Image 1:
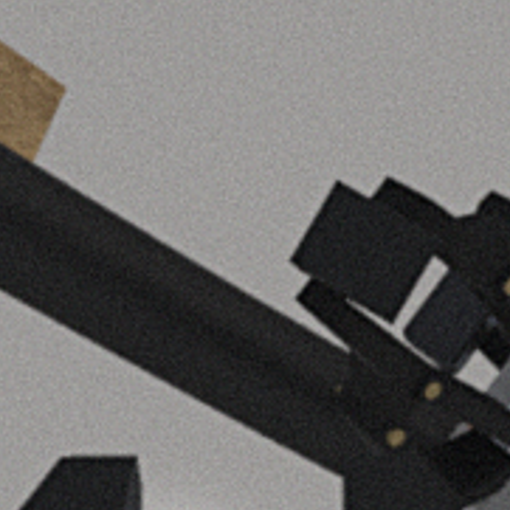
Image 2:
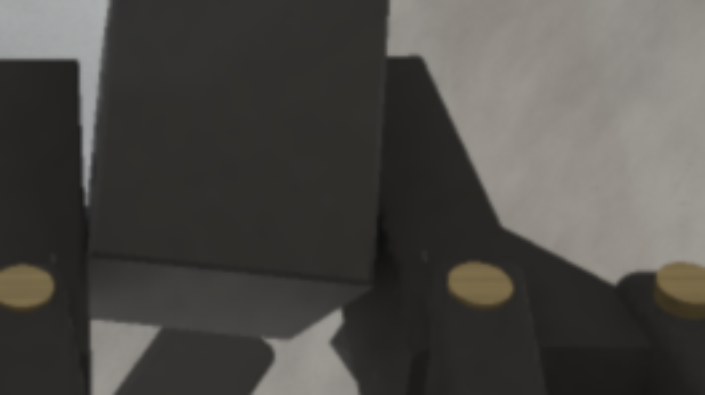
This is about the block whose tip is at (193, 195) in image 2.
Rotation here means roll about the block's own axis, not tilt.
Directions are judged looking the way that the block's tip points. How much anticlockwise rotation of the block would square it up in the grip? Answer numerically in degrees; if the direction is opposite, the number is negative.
+6
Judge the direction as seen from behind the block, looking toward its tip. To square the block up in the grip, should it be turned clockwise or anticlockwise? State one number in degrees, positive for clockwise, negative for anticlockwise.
-6
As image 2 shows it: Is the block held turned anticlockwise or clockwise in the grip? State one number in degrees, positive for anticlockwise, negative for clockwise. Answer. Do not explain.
-6
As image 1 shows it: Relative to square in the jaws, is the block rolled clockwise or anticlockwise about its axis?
anticlockwise
